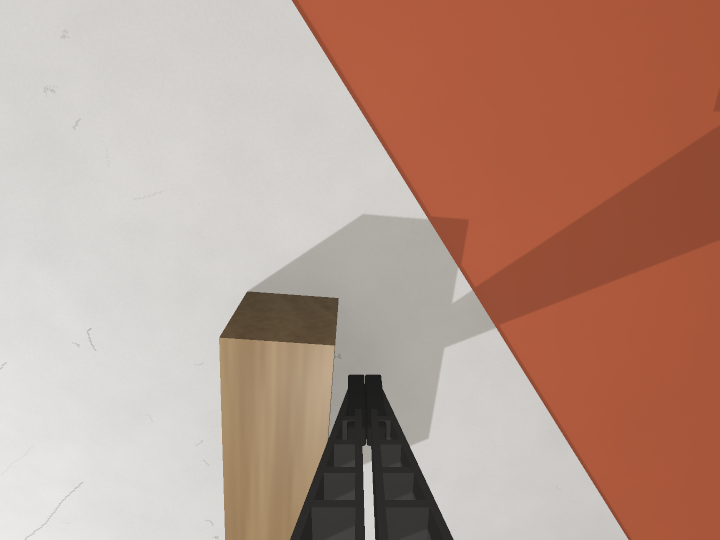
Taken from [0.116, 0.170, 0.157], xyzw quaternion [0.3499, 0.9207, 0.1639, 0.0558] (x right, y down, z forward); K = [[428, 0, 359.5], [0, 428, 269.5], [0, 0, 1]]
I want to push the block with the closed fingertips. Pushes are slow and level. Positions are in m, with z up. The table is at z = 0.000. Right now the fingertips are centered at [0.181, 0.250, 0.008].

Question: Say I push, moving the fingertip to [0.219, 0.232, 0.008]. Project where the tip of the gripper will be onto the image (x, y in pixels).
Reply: [268, 406]

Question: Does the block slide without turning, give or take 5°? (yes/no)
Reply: no

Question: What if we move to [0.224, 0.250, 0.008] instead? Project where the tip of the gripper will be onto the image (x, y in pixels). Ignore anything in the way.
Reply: [291, 437]

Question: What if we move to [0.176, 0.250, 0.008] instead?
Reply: [375, 374]

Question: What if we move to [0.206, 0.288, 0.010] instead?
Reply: [379, 472]

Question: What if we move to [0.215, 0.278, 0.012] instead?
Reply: [349, 472]
